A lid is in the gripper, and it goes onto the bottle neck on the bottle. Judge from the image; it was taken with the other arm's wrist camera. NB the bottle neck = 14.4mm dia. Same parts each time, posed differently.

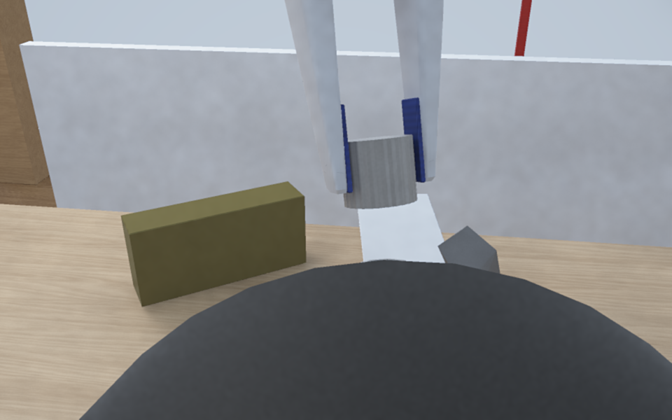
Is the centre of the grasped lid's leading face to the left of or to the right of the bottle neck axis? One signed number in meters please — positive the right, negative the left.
-0.0002

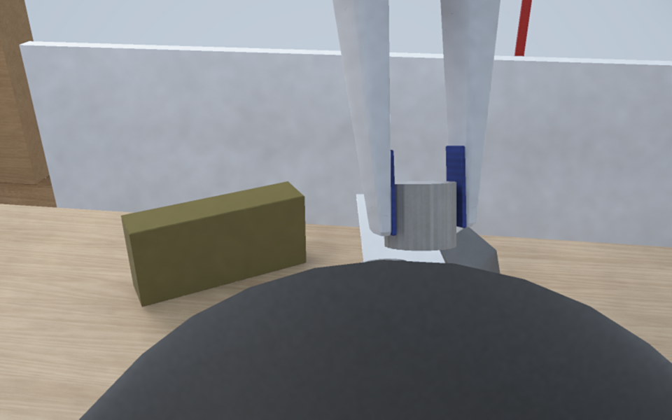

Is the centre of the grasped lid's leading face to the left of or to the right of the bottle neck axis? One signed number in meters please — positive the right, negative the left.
0.0100

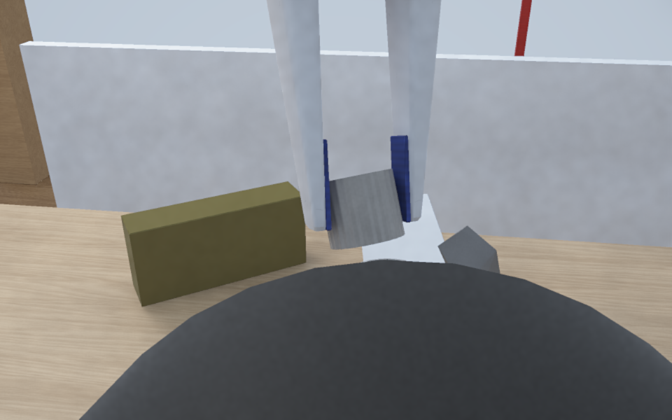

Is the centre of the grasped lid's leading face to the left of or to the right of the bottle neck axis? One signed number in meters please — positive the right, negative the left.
-0.0040

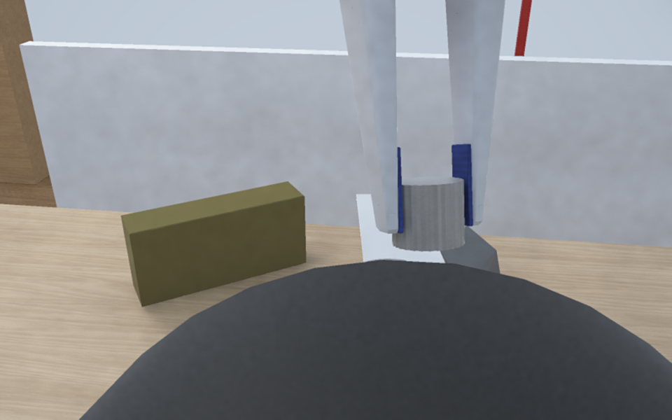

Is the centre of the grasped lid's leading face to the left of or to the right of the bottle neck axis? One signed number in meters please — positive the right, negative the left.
0.0121

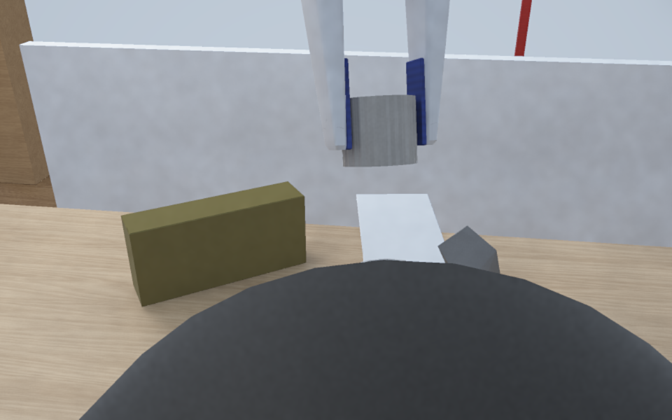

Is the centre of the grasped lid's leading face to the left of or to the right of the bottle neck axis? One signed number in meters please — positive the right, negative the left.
0.0000
